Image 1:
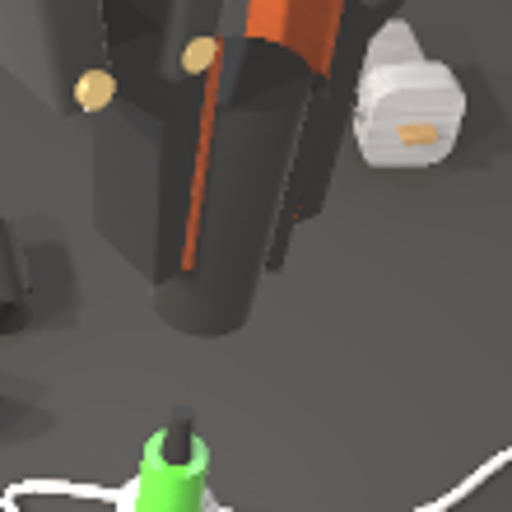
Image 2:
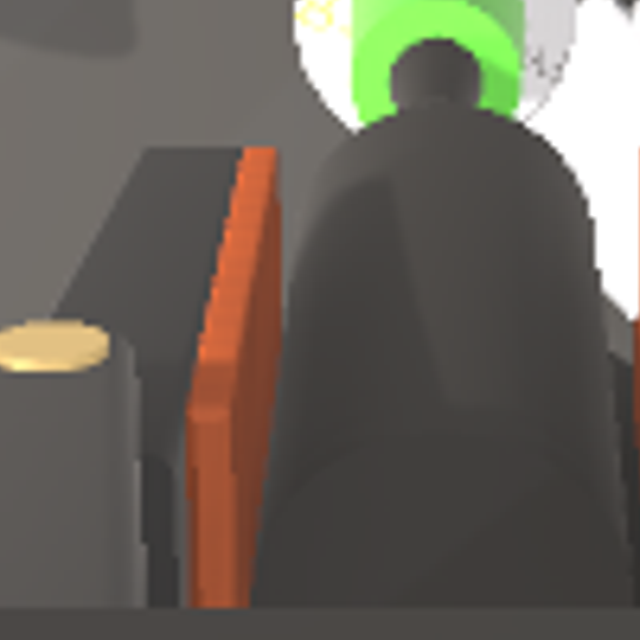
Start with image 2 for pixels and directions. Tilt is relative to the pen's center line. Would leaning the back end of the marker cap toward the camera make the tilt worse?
No

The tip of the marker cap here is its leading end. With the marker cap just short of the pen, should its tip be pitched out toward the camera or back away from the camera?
Back away from the camera

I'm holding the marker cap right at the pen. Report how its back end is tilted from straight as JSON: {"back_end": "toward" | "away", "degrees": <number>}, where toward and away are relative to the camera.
{"back_end": "away", "degrees": 4}

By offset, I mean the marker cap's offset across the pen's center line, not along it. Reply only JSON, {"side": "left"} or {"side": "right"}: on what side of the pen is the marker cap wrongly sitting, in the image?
{"side": "right"}
